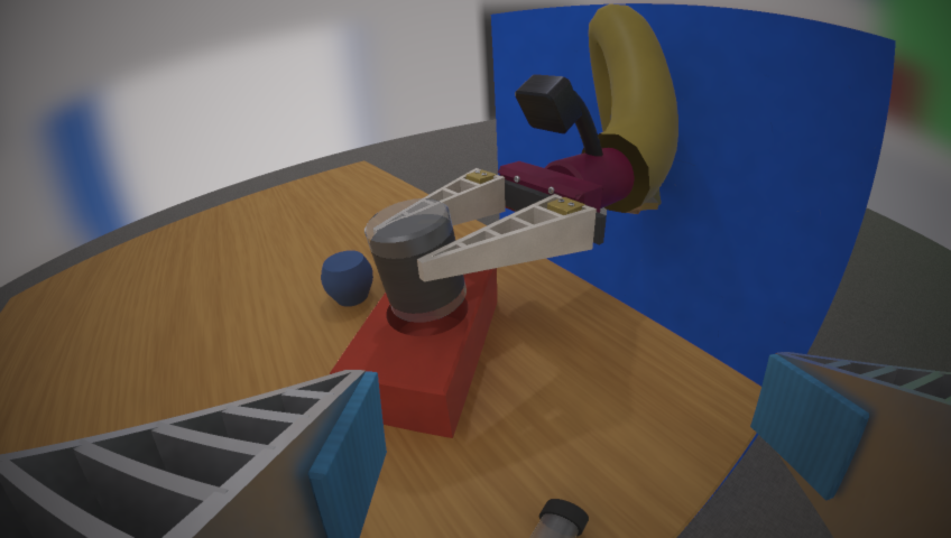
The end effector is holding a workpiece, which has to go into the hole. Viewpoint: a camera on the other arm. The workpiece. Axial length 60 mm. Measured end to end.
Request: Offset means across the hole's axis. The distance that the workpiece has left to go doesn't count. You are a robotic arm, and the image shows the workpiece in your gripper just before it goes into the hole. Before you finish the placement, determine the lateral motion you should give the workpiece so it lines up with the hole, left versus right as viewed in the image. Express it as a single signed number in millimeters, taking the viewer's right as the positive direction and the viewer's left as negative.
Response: -2 mm
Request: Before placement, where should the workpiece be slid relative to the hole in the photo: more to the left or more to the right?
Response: It should be slid more to the left.
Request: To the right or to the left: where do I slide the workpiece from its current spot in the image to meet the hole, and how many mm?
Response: To the left, 2 mm
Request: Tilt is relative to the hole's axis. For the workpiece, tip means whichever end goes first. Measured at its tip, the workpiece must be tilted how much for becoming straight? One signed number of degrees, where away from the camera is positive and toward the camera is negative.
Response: -2.0°
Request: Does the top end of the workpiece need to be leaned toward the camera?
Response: No
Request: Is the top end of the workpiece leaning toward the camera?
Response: Yes
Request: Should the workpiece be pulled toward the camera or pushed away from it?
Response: pushed
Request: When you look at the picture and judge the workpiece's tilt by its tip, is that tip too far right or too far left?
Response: The tip is too far right.
